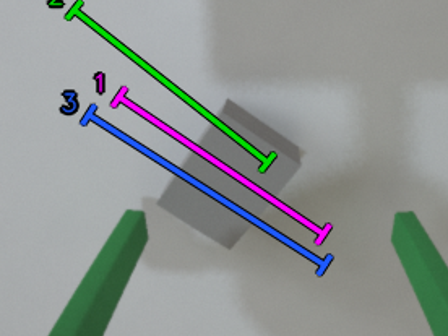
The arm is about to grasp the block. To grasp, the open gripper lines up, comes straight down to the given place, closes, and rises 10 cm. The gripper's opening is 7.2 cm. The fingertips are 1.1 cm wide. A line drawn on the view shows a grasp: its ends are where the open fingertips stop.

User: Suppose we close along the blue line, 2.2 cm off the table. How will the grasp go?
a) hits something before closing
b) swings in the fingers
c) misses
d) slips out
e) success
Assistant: c
